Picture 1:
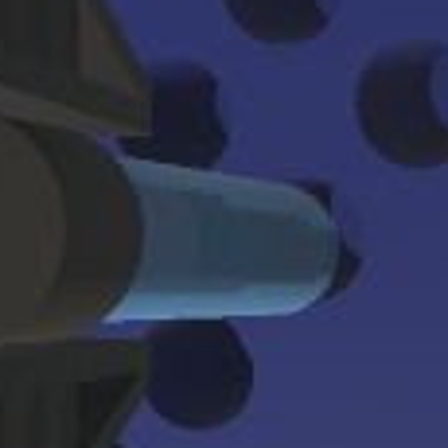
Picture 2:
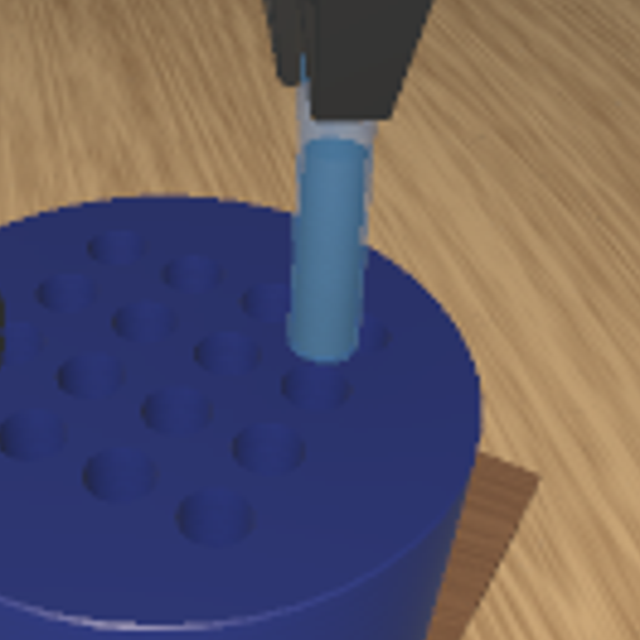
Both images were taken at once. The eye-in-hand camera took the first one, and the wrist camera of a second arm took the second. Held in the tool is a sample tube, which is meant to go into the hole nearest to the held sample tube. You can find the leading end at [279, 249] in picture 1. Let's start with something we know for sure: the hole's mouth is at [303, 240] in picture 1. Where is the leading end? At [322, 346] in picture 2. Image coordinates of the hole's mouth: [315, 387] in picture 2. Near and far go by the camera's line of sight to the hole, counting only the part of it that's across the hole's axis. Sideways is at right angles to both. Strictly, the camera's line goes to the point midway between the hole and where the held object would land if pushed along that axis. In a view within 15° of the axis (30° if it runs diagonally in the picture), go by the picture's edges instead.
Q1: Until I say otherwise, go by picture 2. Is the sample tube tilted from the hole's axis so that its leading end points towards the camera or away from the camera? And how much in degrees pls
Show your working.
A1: If it were straight, the sample tube would be seen about 50° from end-on
It's seen about 59° from end-on
Its rear end leans 59 - 50 = 9° away from the camera, so its leading end points towards the camera
So: 9° towards
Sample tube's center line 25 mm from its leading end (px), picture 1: [194, 244]
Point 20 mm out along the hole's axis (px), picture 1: [239, 267]
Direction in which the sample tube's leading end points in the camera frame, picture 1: [0.25, -0.02, 0.97]
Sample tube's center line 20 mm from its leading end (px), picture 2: [329, 250]
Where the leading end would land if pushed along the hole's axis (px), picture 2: [318, 385]
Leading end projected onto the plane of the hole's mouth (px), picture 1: [309, 237]
